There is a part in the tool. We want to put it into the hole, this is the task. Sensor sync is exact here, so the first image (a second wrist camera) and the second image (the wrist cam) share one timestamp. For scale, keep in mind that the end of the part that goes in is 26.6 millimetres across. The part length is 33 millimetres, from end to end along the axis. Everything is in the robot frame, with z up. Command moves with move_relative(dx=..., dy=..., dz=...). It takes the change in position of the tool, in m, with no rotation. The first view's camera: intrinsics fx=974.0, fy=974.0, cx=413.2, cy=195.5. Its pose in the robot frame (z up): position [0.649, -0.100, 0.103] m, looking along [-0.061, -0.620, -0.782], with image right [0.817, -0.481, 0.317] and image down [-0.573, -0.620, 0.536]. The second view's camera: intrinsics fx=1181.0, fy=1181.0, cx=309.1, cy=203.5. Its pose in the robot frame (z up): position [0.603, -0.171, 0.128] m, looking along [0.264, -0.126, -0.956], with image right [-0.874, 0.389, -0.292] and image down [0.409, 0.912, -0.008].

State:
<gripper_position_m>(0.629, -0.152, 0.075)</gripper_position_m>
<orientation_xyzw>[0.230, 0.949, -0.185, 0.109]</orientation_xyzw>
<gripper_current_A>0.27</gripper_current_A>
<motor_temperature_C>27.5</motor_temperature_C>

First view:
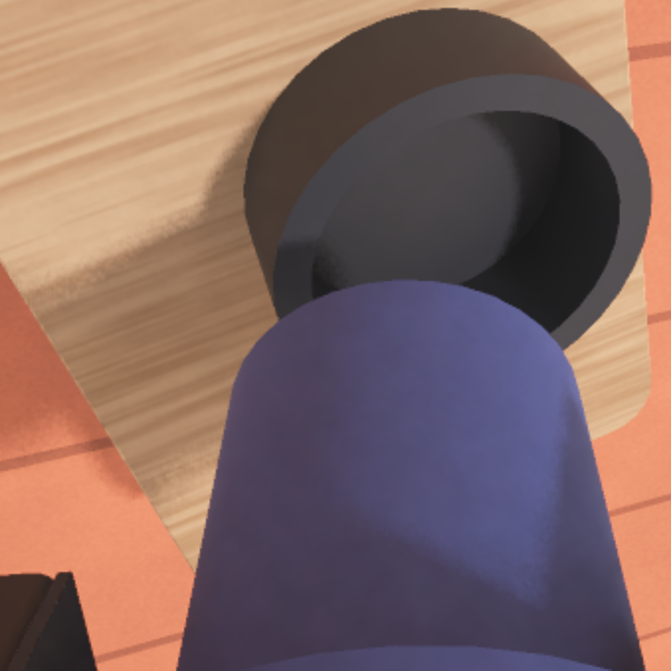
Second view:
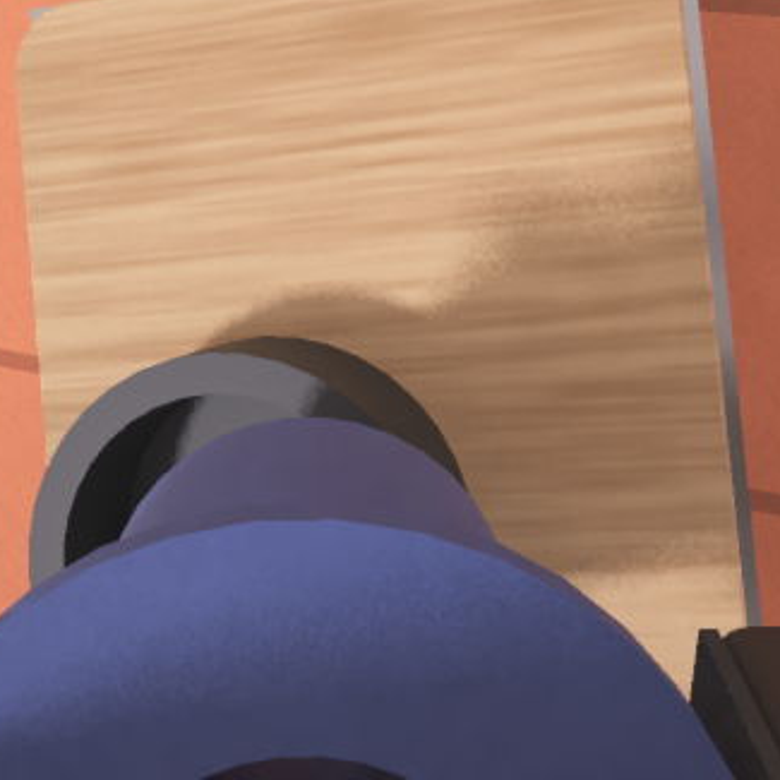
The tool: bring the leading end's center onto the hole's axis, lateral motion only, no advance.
move_relative(dx=0.011, dy=-0.002, dz=0.000)

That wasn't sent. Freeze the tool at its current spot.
move_relative(dx=0.000, dy=0.000, dz=0.000)
